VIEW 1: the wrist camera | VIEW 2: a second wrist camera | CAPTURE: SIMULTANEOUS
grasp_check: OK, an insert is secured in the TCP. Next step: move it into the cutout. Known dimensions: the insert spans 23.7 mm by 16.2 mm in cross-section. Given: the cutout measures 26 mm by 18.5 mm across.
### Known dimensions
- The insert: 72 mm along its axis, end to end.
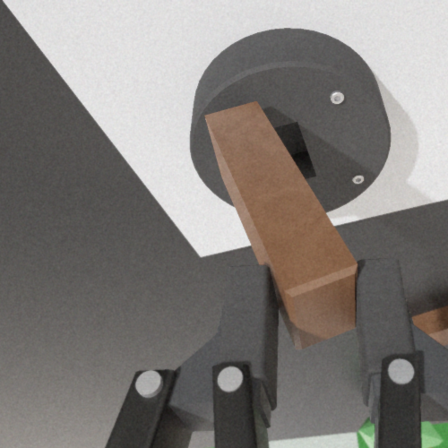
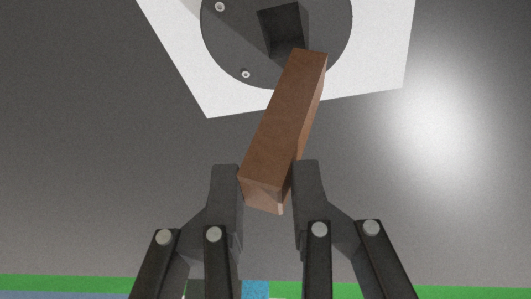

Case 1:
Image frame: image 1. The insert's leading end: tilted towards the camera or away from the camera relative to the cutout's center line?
Away

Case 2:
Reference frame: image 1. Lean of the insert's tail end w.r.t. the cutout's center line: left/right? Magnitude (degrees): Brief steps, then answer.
Leading end at [237, 138]
50 mm back along its center line: [291, 245]
If it were straight, that would be at [234, 266]
The difference has a component of 57.6 px right
At about 4.0 px/mm, that's 57.6 / 4.0 = 14.4 mm
Its tail end leans asin(14.4 / 50) = 17° that way, so its leading end points left
Answer: Right, 17 degrees

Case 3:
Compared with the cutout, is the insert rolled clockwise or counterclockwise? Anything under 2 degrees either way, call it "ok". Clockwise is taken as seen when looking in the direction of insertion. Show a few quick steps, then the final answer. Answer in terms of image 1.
Across its leading end, its midline runs from [216, 144] to [257, 132]
Matched to the cutout, that would run from [217, 148] to [256, 129]
So it's rolled about 11° clockwise
Answer: Clockwise

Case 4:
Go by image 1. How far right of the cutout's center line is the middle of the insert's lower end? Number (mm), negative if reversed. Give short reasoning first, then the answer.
Leading end at [237, 138], cutout at [282, 157]
Gap along the axis ≈ 6.8 mm
Pushed straight in, it lands at [237, 125]
Its miss has a component of 43.9 px left
Scale that way ≈ 2.96 px/mm
Offset = 43.9 / 2.96 = 14.8 mm
Answer: -14.8

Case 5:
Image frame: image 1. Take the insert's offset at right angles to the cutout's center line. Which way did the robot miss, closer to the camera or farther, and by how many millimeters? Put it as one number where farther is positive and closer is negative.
-13.7 mm

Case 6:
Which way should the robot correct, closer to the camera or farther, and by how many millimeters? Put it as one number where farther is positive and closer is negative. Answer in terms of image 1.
+13.7 mm
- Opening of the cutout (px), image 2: [282, 33]
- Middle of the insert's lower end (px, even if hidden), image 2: [309, 68]
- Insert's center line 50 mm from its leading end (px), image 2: [278, 150]
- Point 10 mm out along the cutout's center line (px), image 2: [282, 45]
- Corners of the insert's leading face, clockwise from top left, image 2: [296, 48], [325, 53], [321, 87], [295, 82]
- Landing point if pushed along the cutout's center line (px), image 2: [308, 60]

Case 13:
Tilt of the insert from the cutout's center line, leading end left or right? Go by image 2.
Right
